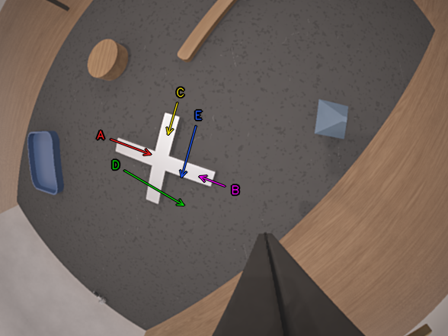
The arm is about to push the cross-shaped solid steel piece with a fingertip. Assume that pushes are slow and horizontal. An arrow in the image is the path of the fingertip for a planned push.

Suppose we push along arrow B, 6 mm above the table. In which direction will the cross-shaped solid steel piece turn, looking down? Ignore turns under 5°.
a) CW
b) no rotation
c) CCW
b
